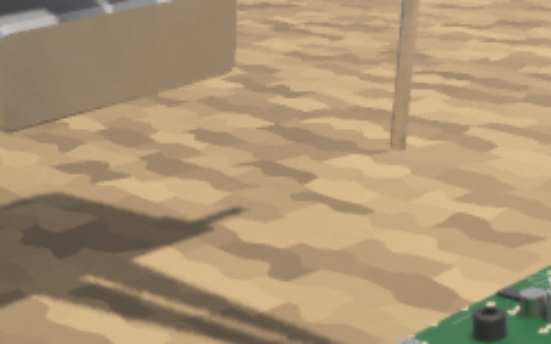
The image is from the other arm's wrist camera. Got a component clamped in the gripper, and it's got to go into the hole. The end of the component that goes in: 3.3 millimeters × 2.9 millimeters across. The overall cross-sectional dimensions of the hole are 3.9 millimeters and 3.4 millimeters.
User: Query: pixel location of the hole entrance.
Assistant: [488, 311]
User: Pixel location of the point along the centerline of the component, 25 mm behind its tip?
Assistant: [408, 28]
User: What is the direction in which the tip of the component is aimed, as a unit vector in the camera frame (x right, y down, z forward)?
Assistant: [-0.13, 0.90, 0.42]
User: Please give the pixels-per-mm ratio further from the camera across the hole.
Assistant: 2.1
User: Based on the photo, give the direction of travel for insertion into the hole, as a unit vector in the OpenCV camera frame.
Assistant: [0.05, 0.95, 0.32]
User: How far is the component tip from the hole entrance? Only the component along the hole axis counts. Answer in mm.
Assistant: 28.2 mm
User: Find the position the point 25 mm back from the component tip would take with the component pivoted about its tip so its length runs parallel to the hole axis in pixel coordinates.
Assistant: [386, 24]
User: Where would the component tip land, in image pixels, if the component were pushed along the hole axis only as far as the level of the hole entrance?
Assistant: [408, 279]
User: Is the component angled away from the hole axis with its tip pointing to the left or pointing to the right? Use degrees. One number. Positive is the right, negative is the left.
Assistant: -9
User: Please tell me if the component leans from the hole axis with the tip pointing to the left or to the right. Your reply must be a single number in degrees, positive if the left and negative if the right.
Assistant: 9
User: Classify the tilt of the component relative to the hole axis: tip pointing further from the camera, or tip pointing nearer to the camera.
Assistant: Further
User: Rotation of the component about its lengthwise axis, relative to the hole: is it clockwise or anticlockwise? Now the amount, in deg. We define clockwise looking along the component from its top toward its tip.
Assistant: Hard to tell from this view: probably between 44° clockwise and 19° anticlockwise. I'd look again from closer, or from another side.
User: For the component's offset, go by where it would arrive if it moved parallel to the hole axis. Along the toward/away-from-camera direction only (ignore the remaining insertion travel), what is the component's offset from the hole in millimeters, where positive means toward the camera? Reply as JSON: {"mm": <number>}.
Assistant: {"mm": -20.6}
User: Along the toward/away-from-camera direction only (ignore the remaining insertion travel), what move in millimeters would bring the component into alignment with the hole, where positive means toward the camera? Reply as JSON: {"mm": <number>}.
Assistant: {"mm": 20.6}
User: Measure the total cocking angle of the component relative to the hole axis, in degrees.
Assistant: 12°
